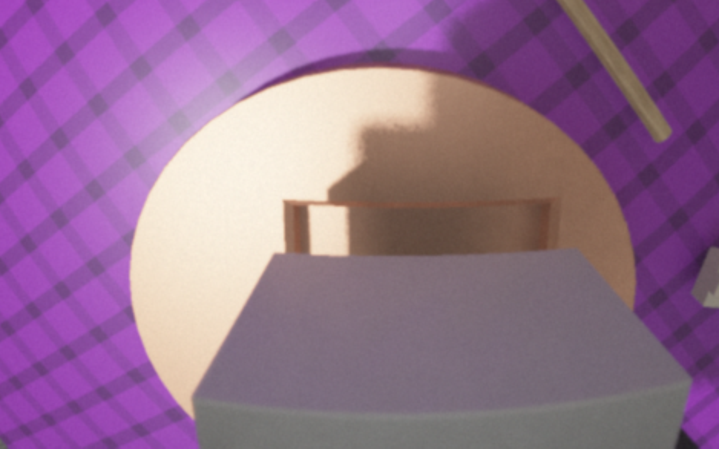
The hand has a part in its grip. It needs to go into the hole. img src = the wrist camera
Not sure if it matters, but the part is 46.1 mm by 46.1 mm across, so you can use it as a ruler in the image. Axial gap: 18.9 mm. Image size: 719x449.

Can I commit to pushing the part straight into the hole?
No. Tilt the part's back end 2.1° away from the camera, pivoting on its leading end. Then slide it straight in.
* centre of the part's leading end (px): (423,378)
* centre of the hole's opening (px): (420,322)
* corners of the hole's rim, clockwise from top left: (291,207), (552,205), (530,407), (302,409)
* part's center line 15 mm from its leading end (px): (428,434)
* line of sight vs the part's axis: 34.6°
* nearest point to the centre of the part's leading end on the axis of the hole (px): (423,378)
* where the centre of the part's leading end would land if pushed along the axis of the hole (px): (420,322)
